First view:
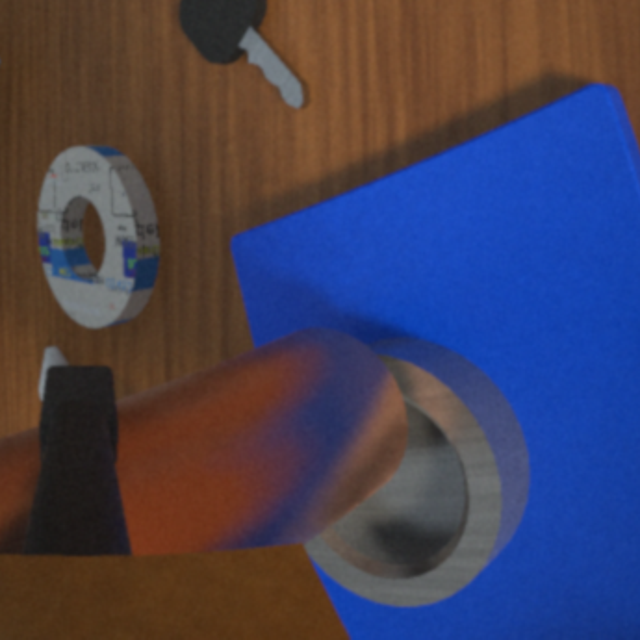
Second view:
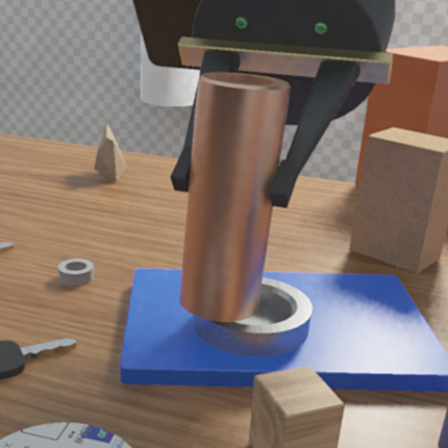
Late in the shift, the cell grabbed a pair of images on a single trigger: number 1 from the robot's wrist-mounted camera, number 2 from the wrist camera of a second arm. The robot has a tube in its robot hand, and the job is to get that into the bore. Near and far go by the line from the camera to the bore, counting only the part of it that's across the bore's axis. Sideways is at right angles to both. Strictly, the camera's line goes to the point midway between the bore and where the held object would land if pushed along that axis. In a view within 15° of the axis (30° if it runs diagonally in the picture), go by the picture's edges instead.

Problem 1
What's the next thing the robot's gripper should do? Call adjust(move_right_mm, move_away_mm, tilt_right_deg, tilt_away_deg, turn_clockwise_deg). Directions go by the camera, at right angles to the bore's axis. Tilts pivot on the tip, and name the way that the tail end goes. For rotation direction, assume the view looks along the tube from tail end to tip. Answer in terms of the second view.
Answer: adjust(14.4, 7.1, -3, -2, 0)
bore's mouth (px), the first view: (375, 486)
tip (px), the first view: (327, 415)
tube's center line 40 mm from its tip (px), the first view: (159, 504)
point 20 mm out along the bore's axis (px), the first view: (302, 531)
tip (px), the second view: (218, 302)
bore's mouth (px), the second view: (252, 302)
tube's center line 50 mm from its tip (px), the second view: (232, 187)
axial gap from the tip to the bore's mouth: 2.5 mm
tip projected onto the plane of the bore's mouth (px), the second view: (218, 307)
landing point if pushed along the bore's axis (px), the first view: (336, 411)
